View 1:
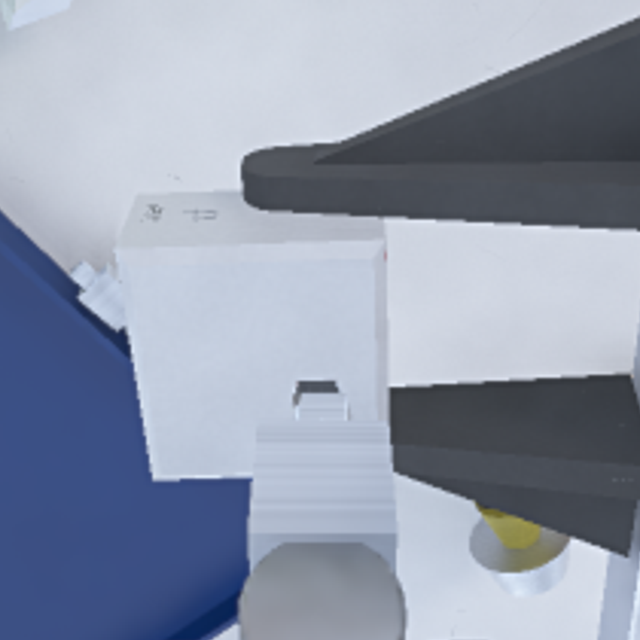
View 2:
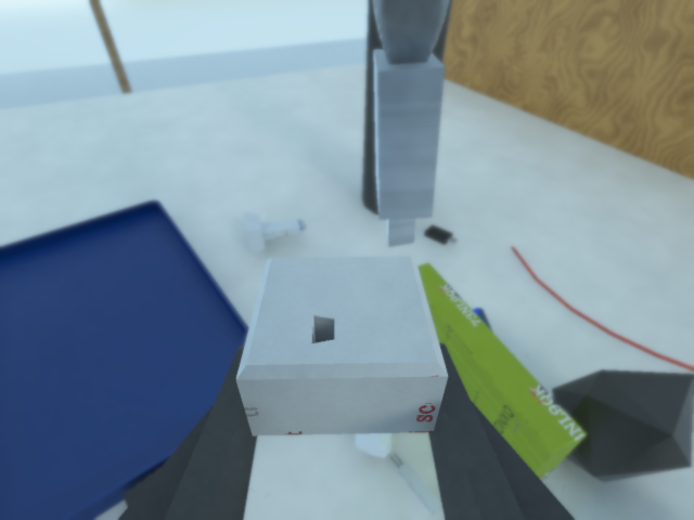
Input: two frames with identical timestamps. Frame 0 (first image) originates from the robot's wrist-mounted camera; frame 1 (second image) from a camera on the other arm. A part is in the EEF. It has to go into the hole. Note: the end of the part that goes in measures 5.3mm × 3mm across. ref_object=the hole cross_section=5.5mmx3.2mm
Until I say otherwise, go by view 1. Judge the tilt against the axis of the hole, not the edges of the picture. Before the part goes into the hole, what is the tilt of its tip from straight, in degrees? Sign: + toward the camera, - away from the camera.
+4°

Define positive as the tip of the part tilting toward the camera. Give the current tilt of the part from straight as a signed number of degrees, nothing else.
4

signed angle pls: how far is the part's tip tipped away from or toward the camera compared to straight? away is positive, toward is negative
-4°

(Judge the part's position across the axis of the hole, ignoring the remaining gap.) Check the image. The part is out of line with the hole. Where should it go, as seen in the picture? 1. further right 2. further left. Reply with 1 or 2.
2

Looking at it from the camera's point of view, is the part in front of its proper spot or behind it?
front
